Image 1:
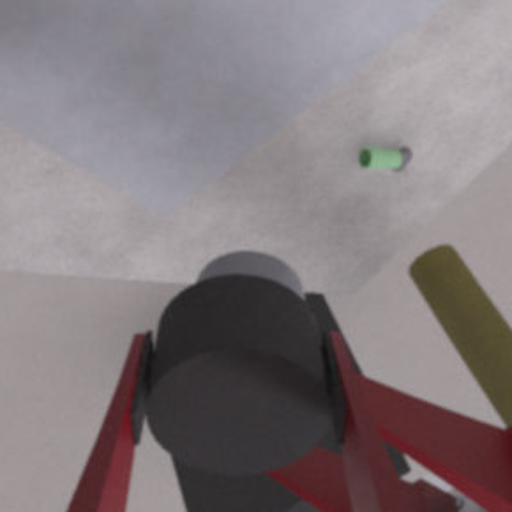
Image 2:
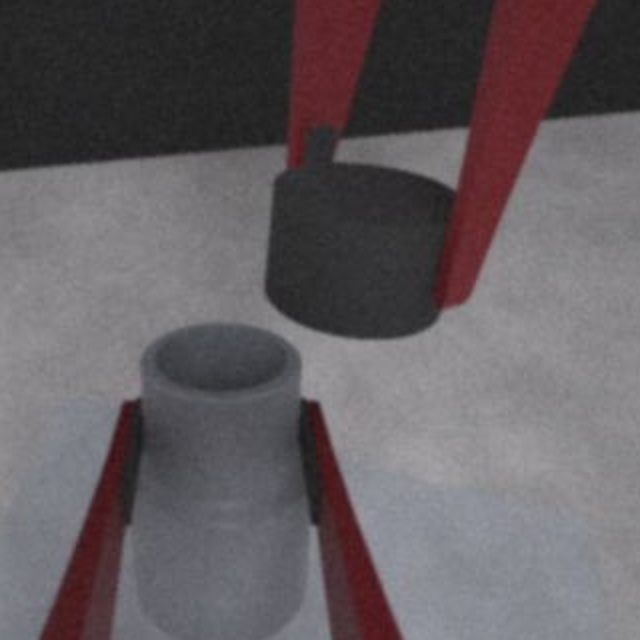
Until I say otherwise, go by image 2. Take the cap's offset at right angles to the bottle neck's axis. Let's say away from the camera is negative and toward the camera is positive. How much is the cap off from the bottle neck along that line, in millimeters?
-20.7 mm

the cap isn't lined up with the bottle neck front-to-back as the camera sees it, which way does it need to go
forward, toward the camera

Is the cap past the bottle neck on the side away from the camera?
Yes

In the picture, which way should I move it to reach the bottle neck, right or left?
left

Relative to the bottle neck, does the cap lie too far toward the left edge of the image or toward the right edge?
It lies too far toward the right edge.

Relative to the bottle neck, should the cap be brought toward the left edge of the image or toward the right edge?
It should be brought toward the left edge.

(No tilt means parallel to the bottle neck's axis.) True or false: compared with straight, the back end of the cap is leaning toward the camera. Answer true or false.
true

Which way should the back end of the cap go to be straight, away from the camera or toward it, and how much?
Away from the camera, 3 degrees.

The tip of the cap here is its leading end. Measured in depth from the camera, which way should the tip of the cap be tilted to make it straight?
Toward the camera

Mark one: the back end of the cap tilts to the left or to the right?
right

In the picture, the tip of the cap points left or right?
left

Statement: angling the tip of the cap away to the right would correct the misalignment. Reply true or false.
true
